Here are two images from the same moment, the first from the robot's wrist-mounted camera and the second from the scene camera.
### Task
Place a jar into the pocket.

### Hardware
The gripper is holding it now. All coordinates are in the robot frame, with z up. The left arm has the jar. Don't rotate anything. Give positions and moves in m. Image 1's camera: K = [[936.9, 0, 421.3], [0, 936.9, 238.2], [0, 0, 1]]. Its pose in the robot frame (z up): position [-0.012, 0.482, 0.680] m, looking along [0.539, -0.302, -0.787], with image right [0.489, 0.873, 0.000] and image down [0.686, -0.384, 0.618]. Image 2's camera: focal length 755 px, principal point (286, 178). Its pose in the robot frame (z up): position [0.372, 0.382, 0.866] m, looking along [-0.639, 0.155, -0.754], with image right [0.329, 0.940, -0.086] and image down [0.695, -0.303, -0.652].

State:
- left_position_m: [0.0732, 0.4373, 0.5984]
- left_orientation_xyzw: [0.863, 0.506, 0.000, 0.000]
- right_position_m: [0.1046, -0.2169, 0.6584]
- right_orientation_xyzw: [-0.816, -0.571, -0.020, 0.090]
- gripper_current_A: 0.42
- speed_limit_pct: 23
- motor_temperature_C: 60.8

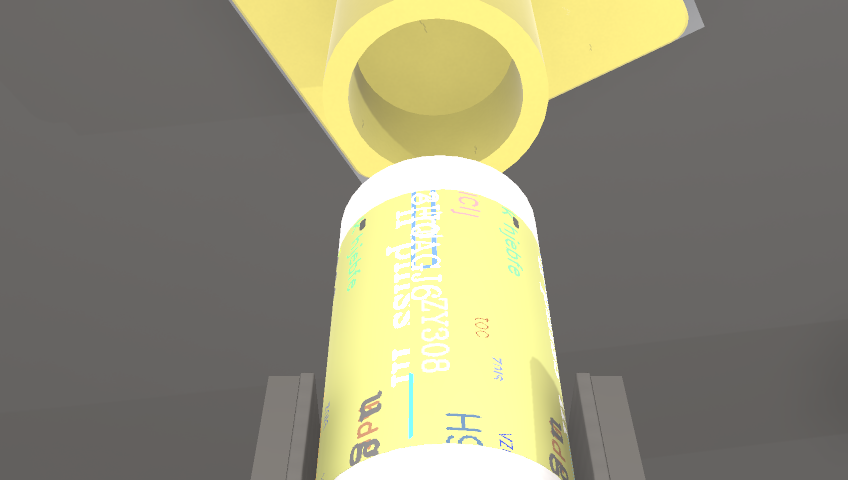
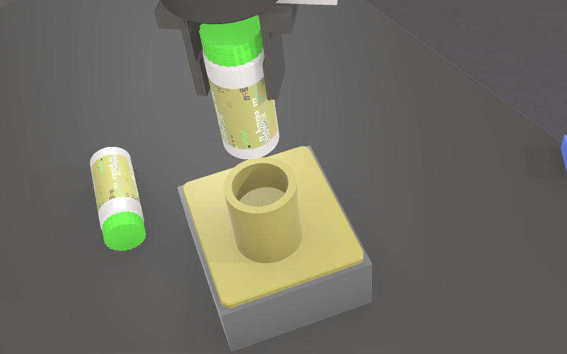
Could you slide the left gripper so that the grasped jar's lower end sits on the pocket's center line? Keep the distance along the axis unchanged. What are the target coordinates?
[0.0722, 0.4379, 0.5984]

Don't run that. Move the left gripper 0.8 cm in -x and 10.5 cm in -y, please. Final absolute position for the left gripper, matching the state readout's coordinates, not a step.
[0.0652, 0.3323, 0.5984]
